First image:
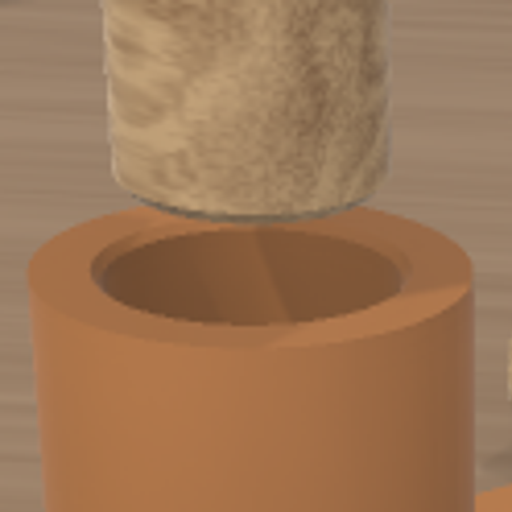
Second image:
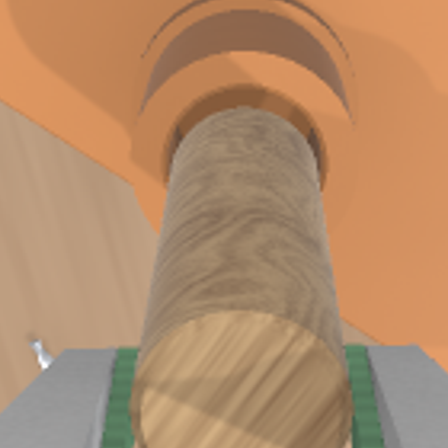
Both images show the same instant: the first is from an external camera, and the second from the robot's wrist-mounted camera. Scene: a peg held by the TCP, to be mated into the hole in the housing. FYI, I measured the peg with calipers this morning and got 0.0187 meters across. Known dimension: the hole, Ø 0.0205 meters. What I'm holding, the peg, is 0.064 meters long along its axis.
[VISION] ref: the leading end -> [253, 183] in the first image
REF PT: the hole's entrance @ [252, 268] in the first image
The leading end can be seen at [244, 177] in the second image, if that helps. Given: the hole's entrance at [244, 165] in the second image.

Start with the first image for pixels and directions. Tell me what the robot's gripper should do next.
It's lined up and straight, so guide it straight in.
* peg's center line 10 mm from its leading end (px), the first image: [247, 36]
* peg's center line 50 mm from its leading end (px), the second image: [242, 346]
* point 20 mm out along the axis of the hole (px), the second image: [243, 217]
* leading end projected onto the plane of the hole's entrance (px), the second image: [244, 163]
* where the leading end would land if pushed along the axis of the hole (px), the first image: [257, 269]
